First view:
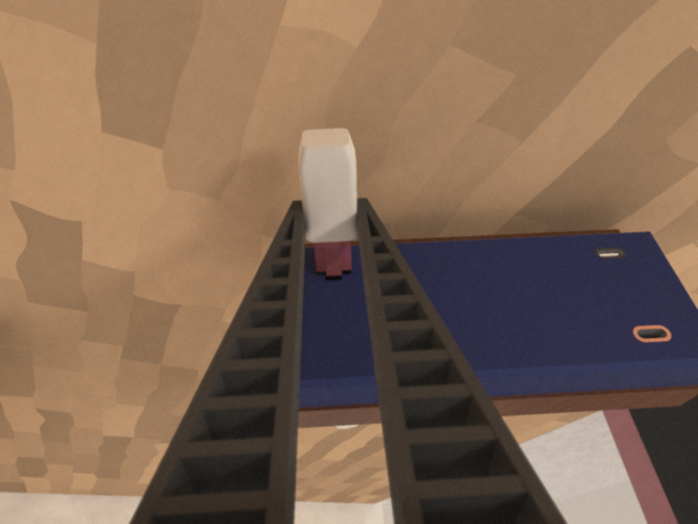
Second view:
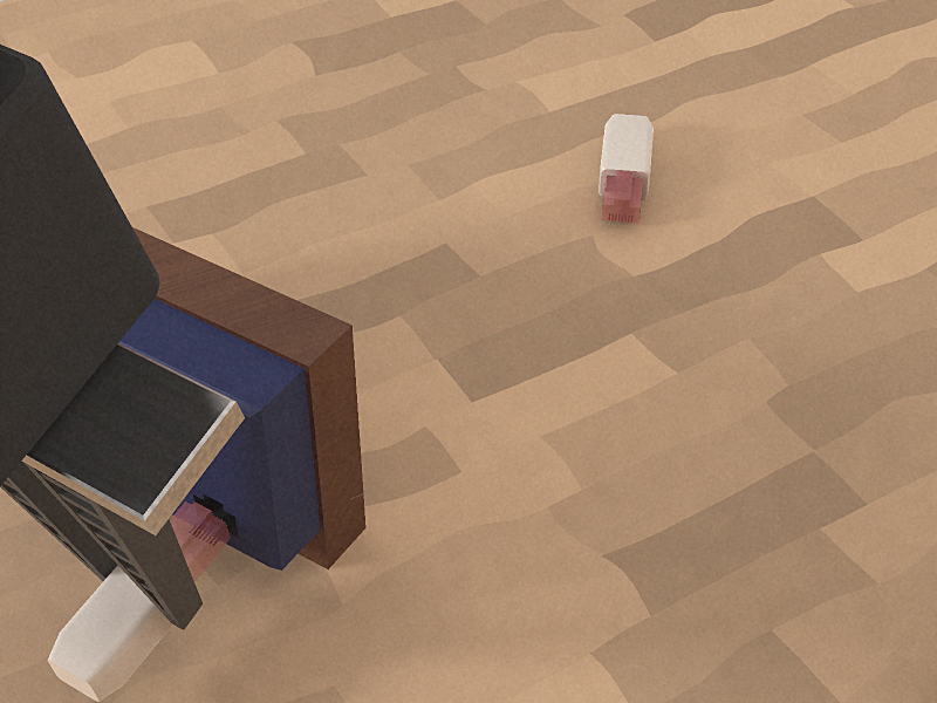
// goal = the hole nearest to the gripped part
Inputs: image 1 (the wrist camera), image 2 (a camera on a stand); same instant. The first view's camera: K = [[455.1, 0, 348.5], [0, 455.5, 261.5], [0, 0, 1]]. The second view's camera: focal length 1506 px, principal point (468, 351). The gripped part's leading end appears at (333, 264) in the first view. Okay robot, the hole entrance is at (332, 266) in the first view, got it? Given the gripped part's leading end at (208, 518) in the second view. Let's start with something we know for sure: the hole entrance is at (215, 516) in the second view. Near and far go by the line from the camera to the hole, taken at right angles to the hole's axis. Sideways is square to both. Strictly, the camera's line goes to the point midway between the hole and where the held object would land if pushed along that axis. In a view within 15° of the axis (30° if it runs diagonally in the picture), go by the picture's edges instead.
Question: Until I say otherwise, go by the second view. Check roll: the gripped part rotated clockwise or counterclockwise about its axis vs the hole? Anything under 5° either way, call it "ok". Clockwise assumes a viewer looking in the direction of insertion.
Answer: ok
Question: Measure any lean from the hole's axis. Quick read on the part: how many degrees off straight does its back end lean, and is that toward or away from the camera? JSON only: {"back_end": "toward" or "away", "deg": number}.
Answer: {"back_end": "away", "deg": 7}
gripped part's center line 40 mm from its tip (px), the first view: (327, 160)
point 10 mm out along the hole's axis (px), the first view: (331, 247)
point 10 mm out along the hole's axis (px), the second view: (187, 544)
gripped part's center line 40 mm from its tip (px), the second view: (95, 654)
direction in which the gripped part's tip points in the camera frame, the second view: [0.53, -0.68, 0.51]
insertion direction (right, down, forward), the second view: [0.54, -0.57, 0.62]
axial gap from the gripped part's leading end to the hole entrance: 0.18 cm
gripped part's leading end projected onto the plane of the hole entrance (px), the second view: (214, 513)
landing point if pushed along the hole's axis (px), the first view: (334, 267)
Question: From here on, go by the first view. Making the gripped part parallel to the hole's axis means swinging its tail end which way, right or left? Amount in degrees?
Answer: 0°
